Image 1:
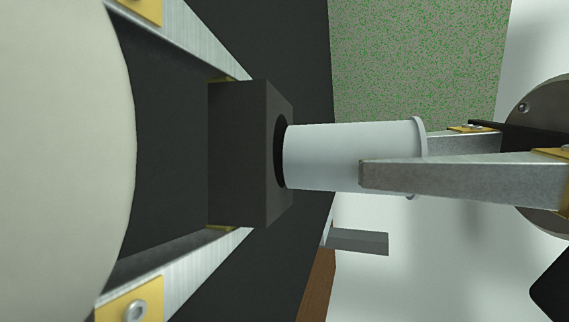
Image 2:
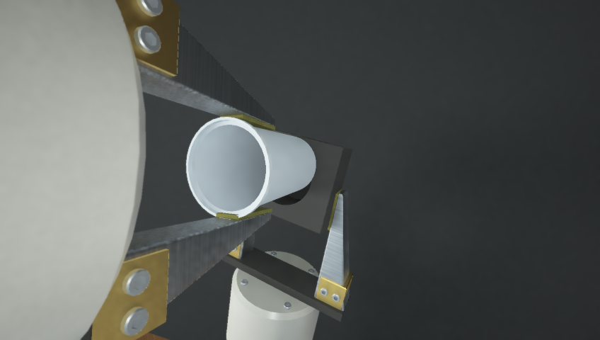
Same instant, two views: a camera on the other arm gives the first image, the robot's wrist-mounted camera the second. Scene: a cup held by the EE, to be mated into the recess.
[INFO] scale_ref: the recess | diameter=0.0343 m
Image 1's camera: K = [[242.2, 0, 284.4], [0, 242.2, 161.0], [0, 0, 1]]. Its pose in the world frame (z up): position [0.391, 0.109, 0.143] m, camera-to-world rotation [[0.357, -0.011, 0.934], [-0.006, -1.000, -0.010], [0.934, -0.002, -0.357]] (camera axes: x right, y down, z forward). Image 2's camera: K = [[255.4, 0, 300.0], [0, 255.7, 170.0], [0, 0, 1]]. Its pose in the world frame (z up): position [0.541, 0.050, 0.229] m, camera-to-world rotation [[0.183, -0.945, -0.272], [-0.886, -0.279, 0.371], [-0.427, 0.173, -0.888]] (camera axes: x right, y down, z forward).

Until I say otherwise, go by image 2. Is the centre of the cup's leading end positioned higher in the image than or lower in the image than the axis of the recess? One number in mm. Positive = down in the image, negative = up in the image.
-6.3
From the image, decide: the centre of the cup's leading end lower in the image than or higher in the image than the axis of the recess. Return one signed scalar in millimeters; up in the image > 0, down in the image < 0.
6.3
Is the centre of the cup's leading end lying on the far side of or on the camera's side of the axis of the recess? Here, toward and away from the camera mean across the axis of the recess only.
Camera's side
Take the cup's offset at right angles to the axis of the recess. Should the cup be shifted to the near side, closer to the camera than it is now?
No
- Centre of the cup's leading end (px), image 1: (290, 157)
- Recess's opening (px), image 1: (282, 151)
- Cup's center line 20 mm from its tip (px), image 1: (331, 157)
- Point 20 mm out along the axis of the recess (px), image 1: (326, 150)
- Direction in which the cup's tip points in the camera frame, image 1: [-0.97, -0.02, 0.23]
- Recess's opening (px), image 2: (284, 175)
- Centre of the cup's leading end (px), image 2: (289, 164)
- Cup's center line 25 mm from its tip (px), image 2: (267, 165)
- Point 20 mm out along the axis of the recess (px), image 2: (266, 178)
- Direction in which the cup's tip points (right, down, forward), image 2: [0.38, -0.05, 0.92]
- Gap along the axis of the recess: 1.8 mm
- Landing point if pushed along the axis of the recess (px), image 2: (291, 163)
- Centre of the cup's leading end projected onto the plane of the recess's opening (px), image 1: (286, 157)
